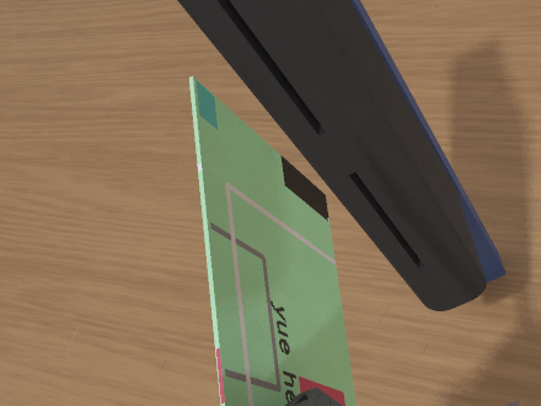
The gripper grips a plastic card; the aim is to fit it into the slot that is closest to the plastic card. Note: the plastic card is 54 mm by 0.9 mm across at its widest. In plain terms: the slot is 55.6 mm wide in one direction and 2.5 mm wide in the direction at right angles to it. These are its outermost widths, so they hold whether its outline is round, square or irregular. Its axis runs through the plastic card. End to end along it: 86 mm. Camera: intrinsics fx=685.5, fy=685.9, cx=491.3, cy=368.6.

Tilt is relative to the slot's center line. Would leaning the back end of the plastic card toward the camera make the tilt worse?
No
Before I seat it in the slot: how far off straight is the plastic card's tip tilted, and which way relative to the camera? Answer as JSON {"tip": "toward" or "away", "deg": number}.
{"tip": "toward", "deg": 16}
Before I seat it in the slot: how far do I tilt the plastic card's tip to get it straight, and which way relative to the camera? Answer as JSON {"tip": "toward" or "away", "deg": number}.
{"tip": "away", "deg": 16}
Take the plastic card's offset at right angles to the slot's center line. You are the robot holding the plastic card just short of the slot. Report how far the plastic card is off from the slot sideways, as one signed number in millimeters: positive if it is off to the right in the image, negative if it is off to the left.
-3 mm
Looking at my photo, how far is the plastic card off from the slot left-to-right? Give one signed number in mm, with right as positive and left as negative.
-3 mm
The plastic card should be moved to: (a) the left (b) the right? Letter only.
b
